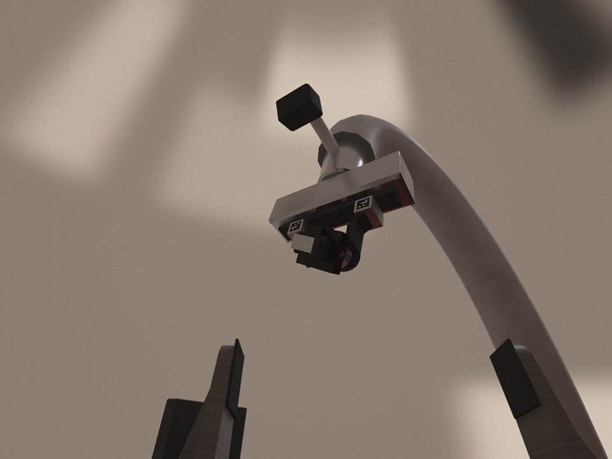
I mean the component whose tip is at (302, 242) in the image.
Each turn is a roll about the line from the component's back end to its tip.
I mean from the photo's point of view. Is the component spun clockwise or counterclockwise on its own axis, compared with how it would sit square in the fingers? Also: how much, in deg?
Clockwise, 26°
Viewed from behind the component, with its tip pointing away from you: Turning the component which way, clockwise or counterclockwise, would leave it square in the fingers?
Clockwise
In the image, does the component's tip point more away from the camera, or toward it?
Toward
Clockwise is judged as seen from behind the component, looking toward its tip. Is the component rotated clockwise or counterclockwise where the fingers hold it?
Counterclockwise
